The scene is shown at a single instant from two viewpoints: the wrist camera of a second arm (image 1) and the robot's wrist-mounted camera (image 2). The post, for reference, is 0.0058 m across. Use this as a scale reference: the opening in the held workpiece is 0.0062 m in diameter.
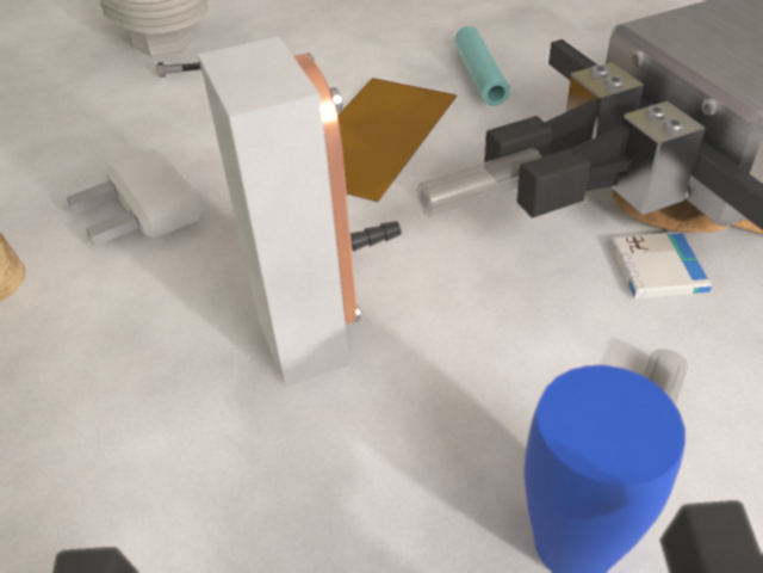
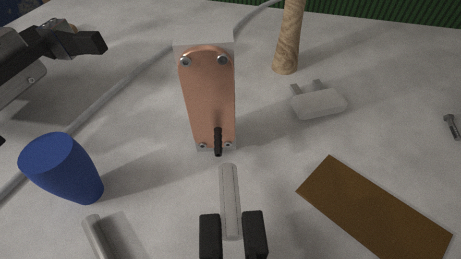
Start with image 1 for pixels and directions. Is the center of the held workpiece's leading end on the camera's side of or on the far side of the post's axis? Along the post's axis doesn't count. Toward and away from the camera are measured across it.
far side
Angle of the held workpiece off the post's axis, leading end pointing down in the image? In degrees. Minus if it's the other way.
1
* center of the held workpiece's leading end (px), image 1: (424, 200)
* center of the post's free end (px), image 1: (398, 228)
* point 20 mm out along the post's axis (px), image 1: (459, 209)
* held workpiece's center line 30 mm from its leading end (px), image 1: (510, 172)
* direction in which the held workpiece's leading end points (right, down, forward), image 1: [-0.91, 0.31, -0.26]
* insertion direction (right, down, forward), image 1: [-0.92, 0.29, -0.25]
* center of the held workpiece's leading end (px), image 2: (227, 167)
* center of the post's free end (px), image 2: (218, 155)
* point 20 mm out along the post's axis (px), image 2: (218, 184)
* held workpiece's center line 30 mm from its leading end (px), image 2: (231, 219)
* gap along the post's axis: 10.7 mm
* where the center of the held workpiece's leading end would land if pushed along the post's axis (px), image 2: (226, 151)
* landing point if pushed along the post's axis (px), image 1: (391, 210)
